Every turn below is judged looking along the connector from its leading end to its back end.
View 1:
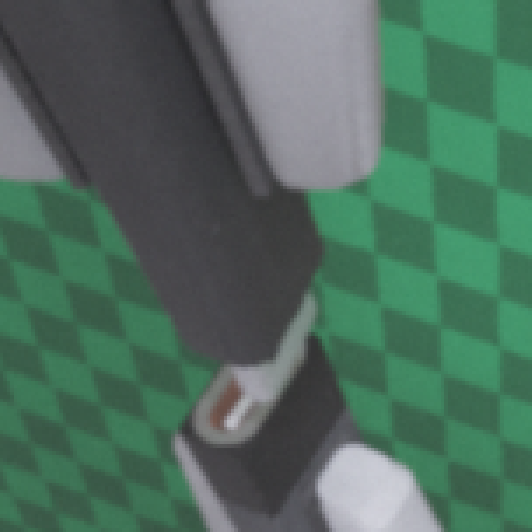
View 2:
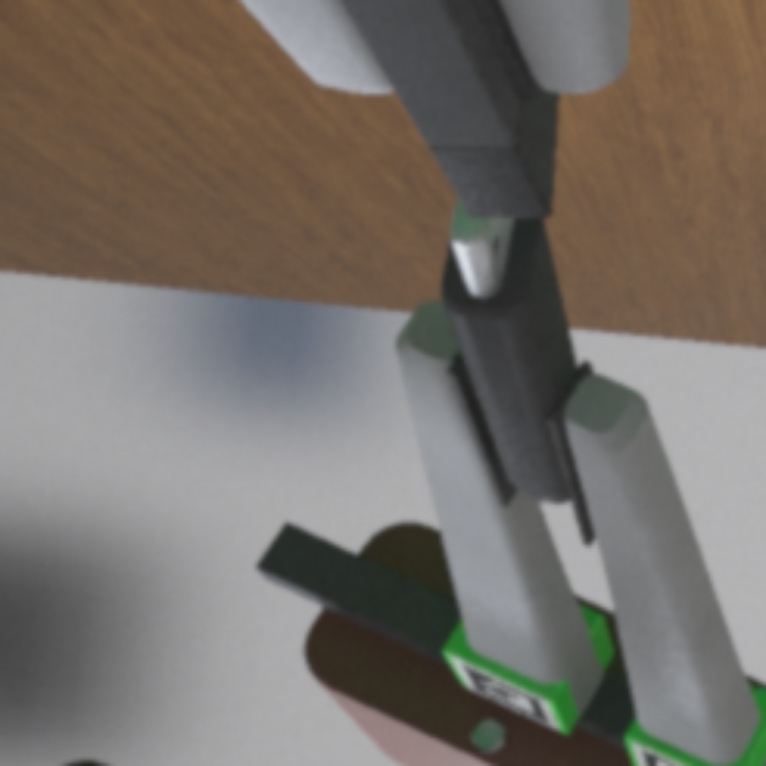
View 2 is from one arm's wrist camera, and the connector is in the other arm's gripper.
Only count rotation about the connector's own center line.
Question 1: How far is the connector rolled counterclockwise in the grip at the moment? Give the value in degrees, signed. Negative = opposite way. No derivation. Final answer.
20
